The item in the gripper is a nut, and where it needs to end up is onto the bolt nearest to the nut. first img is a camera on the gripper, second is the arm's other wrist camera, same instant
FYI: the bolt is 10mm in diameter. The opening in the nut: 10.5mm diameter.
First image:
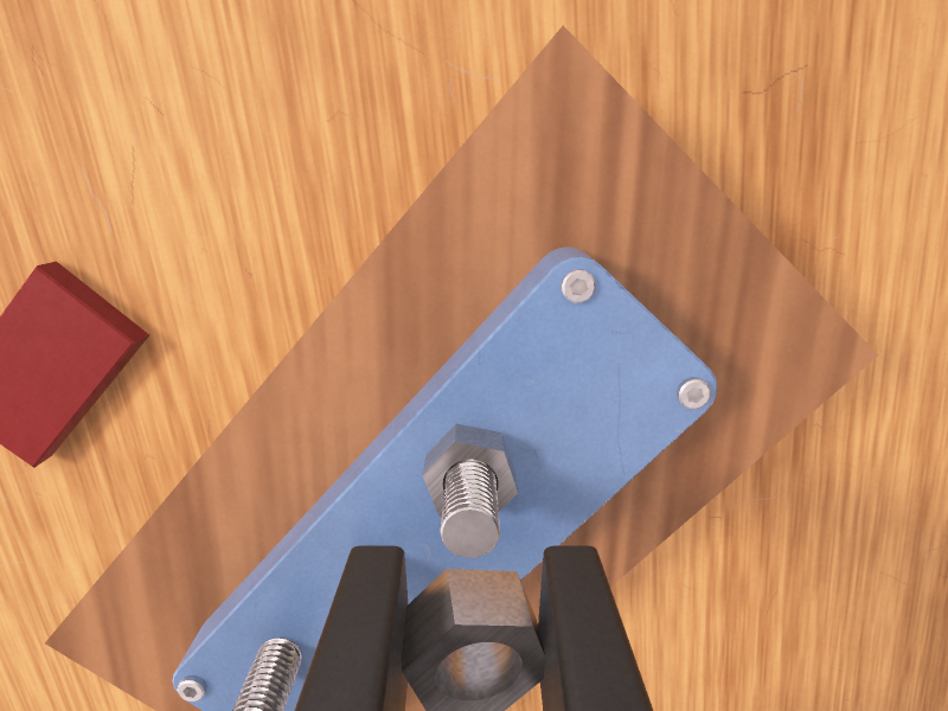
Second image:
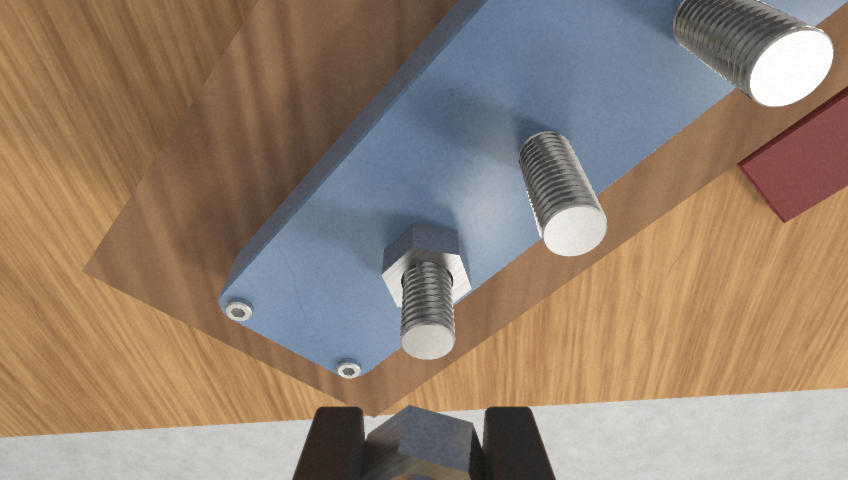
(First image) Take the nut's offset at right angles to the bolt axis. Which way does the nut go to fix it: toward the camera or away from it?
Away from the camera, 1.2 mm.

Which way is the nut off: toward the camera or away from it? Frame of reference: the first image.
Toward the camera, 1.2 mm.

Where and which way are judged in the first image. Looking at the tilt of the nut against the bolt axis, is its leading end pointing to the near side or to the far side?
Near side

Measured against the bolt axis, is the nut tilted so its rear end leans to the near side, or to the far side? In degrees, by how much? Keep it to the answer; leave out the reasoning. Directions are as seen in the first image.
9° to the far side

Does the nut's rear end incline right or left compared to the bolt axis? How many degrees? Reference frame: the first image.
9° right

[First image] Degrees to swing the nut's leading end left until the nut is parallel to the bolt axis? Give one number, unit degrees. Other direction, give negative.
-9

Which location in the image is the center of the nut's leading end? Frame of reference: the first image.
(468, 612)

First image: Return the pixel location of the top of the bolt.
(470, 533)

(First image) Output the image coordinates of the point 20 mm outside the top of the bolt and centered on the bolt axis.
(469, 623)

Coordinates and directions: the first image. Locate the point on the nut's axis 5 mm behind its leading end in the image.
(474, 646)

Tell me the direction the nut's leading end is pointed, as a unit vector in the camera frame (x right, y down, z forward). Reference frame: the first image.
[-0.15, -0.45, 0.88]

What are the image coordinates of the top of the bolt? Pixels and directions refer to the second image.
(427, 342)

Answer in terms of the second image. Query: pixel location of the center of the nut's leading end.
(428, 449)

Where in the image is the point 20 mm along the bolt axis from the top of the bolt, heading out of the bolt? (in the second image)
(428, 447)

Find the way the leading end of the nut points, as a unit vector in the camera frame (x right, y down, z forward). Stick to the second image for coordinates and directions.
[0.15, -0.46, 0.87]

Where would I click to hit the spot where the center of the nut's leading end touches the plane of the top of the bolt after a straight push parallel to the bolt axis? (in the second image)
(427, 347)

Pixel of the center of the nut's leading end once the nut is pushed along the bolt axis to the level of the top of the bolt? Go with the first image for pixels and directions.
(469, 527)
